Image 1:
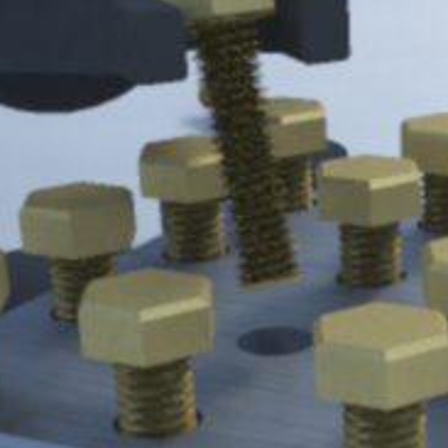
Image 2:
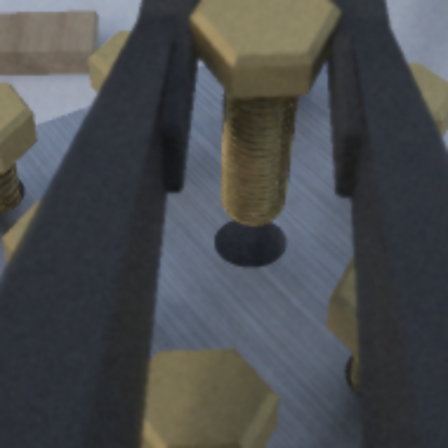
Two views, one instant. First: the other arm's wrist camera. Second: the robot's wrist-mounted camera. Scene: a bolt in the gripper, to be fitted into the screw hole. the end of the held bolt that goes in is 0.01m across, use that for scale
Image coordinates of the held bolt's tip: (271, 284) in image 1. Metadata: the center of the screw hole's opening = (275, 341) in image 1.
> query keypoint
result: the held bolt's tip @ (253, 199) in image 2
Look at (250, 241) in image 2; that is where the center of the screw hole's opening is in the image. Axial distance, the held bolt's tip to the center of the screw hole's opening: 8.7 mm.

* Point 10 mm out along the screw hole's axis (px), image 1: (271, 274)
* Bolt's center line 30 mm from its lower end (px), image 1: (228, 69)
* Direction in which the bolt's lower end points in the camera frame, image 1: [0.18, 0.97, 0.17]
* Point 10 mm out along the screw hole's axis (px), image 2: (251, 194)
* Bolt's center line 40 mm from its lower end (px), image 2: (265, 27)
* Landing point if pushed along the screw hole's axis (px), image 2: (252, 239)
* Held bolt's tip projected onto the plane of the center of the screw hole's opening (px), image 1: (275, 342)

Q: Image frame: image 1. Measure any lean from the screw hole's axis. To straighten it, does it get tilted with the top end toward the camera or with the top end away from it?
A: Top toward

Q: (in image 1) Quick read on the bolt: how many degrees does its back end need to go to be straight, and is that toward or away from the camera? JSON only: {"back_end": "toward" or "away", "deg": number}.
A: {"back_end": "toward", "deg": 15.1}

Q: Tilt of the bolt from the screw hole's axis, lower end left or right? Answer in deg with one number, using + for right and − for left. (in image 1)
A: +7.8

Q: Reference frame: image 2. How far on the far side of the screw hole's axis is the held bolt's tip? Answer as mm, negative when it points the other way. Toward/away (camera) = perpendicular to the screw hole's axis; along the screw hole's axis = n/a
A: +0.4

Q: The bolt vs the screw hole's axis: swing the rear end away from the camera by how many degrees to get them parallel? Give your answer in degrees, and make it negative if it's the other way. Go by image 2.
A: +16.9

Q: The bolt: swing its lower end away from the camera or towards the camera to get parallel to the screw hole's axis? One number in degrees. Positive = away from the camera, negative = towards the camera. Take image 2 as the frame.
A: -16.9
